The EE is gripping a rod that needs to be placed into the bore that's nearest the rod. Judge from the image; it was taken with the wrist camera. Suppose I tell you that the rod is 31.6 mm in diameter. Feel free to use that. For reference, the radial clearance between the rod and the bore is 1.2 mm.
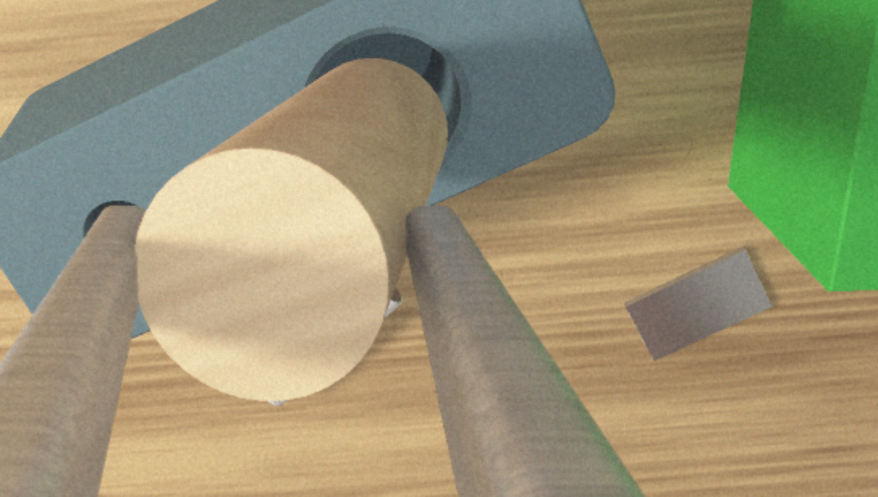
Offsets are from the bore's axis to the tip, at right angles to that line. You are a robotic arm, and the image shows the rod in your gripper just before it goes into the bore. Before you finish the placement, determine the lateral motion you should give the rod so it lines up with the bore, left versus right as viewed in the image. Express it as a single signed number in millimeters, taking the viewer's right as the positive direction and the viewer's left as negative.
+4.1 mm
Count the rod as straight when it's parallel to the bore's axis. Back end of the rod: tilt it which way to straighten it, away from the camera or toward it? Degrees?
Away from the camera, 14°
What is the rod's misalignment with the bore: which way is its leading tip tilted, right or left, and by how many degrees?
Right, 9 degrees
